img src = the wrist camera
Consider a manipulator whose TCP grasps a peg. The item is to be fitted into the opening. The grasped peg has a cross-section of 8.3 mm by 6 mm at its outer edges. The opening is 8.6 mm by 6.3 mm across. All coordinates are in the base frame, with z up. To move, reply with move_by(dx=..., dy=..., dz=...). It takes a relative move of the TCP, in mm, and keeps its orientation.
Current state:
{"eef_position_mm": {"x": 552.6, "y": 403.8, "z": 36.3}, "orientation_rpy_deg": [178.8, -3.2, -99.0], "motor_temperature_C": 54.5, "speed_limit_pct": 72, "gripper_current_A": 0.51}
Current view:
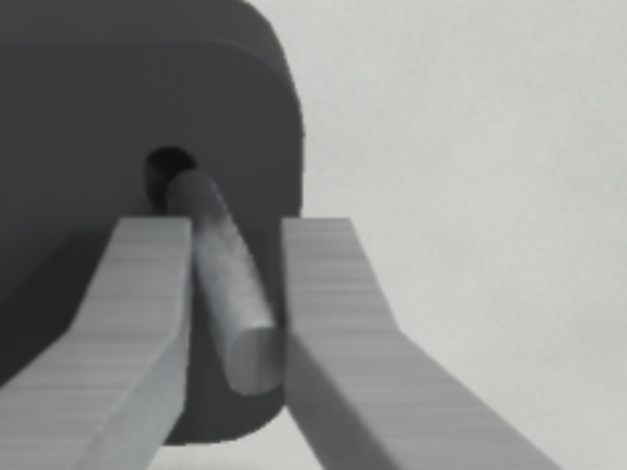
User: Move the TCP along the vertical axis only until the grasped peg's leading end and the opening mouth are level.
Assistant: move_by(dx=0.0, dy=0.0, dz=-1.6)
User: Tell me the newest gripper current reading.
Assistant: 0.51 A
